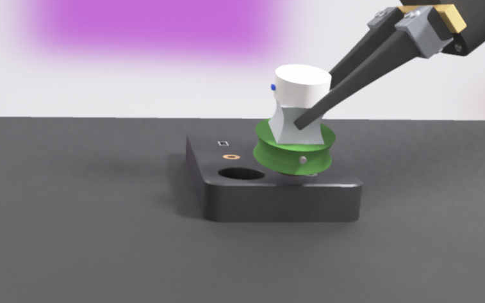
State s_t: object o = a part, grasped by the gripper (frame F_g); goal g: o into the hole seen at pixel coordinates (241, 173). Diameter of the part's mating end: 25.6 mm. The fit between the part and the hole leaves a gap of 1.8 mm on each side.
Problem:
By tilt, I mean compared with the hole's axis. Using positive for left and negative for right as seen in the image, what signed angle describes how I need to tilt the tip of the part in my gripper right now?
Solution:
-2.2°

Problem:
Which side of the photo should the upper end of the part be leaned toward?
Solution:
The left.

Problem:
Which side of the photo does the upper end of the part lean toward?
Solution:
The right.

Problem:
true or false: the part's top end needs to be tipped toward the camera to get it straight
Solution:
false

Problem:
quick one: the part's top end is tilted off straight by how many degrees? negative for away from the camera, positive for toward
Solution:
+14.3°

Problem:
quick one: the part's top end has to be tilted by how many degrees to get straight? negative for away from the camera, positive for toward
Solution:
-14.3°

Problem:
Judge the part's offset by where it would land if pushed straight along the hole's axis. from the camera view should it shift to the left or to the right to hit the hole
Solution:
to the left

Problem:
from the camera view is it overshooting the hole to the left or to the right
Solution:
to the right

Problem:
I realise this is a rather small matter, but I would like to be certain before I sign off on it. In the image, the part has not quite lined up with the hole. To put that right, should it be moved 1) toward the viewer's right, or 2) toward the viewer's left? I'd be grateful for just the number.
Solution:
2
